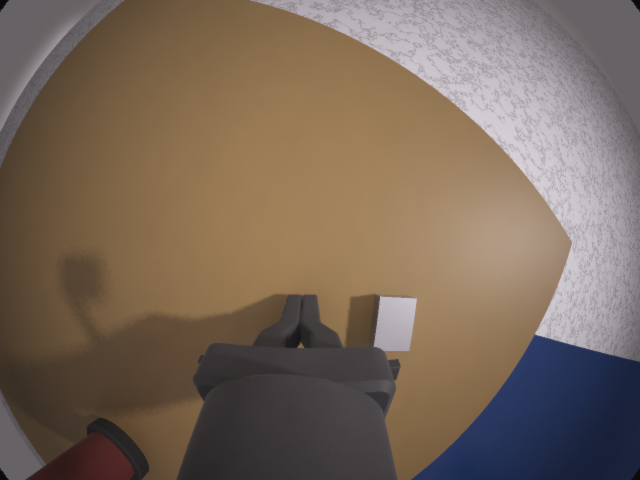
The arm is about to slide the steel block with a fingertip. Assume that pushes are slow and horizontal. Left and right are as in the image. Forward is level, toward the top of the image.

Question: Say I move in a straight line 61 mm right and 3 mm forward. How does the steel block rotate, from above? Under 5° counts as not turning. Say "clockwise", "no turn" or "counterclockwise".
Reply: clockwise

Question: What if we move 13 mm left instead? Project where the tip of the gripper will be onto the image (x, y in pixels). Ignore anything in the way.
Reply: (283, 305)

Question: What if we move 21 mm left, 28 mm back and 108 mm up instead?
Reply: (216, 444)

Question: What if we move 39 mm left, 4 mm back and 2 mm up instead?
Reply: (245, 310)

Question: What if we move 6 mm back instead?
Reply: (302, 315)
